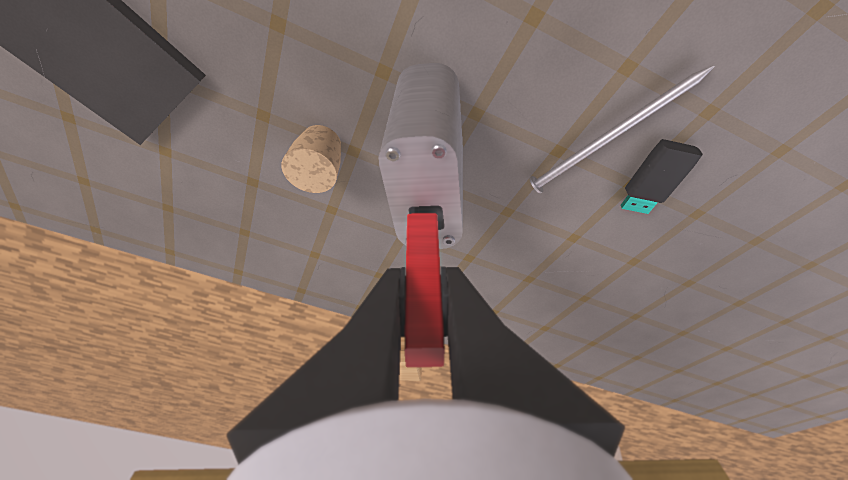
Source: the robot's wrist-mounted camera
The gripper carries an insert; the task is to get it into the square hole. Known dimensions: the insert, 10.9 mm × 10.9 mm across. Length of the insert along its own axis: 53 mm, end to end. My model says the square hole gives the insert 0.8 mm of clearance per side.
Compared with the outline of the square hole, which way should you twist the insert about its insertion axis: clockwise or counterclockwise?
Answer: Twist it counterclockwise.
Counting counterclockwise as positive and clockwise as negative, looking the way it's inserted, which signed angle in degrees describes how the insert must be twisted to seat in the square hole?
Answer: 6.3°
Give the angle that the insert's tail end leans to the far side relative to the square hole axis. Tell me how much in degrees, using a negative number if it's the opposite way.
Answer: -1.1
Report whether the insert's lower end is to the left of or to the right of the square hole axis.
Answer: Left
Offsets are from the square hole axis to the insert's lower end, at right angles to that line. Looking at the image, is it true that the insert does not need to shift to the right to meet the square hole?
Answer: No
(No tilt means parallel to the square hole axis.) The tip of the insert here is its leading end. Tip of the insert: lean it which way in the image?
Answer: Right
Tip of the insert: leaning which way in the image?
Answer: Left
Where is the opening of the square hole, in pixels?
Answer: (426, 218)
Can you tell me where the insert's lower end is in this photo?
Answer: (422, 224)
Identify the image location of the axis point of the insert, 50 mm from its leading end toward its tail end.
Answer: (424, 348)
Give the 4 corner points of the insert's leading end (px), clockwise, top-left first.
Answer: (406, 213), (437, 213), (437, 234), (407, 235)
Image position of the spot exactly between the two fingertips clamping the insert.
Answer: (423, 286)
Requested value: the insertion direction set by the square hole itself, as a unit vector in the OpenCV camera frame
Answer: [0.07, -0.73, 0.68]
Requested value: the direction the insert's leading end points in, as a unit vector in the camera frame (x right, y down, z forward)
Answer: [-0.02, -0.72, 0.69]
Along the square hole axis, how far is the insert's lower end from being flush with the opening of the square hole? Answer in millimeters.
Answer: 3.1 mm
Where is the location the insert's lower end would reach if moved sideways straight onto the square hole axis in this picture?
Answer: (426, 224)
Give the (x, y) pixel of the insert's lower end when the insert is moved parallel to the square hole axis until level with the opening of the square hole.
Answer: (422, 218)
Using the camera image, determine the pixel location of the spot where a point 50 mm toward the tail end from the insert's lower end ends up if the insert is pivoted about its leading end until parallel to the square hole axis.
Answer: (409, 349)
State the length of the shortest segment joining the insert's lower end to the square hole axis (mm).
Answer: 1.5 mm
